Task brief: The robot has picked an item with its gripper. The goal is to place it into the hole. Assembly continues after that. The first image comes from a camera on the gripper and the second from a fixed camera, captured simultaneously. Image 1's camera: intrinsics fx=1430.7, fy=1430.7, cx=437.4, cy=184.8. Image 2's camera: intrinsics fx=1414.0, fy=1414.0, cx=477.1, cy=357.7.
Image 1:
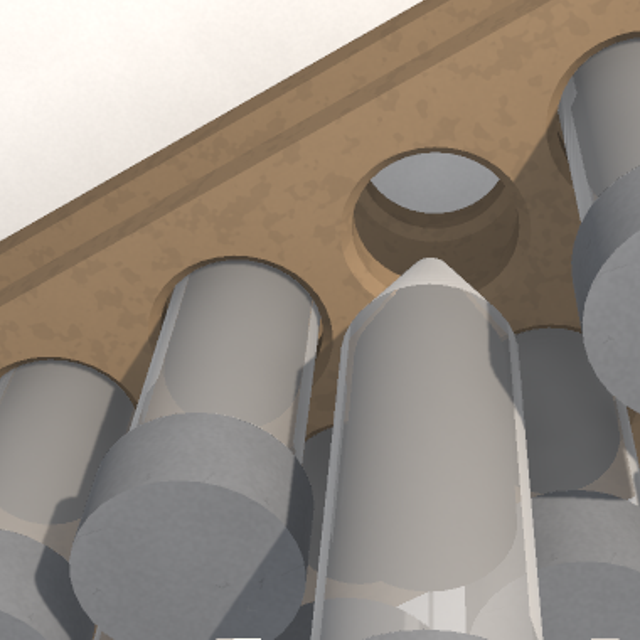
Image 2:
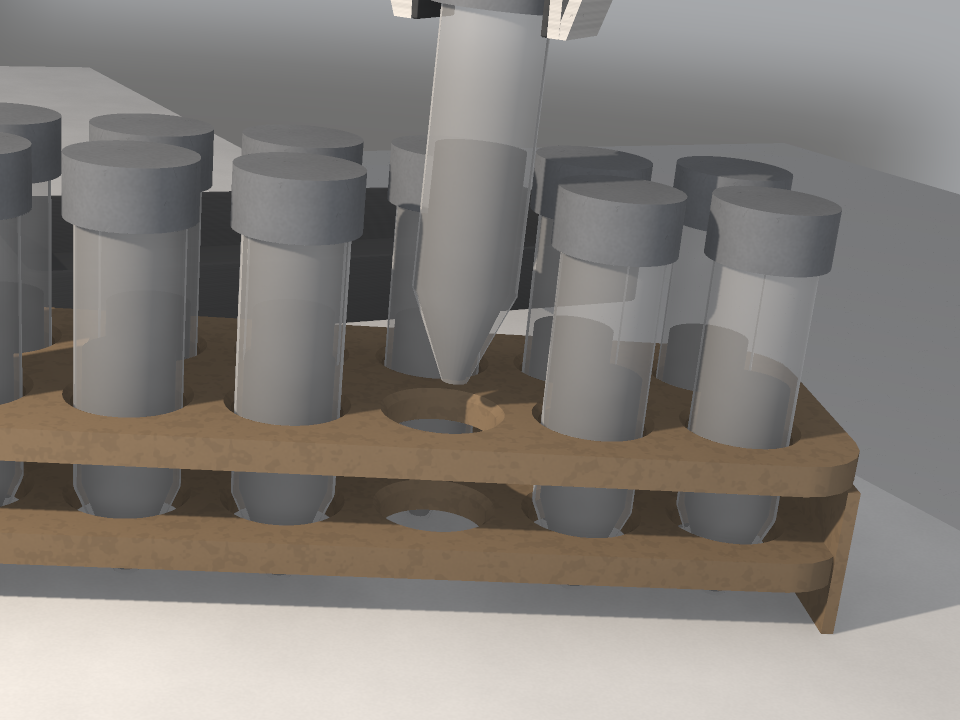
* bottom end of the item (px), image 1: [430, 275]
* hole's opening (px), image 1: [435, 233]
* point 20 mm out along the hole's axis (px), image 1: [436, 302]
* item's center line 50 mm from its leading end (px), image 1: [428, 501]
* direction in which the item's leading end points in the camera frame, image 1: [0.00, -0.47, 0.88]
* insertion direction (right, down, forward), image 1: [-0.01, -0.44, 0.90]
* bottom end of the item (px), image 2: [454, 380]
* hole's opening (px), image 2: [442, 409]
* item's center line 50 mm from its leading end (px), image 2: [479, 165]
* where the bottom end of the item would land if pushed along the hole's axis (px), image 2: [451, 406]
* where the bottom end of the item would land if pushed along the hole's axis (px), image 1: [430, 253]
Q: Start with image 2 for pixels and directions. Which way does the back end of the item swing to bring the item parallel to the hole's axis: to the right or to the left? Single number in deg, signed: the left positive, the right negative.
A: 1
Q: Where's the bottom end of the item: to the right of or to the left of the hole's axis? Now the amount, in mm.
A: right, 2.1 mm
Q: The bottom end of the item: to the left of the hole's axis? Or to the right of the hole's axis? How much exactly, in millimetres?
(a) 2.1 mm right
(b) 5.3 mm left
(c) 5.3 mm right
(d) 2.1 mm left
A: a
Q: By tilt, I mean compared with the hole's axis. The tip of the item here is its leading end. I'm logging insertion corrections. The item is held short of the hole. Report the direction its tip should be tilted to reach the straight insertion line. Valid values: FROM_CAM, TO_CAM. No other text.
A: FROM_CAM
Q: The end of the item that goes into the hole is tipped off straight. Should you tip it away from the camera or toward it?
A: away
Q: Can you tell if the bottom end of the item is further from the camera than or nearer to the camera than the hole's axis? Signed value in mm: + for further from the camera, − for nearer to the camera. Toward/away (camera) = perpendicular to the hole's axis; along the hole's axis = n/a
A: 2.8
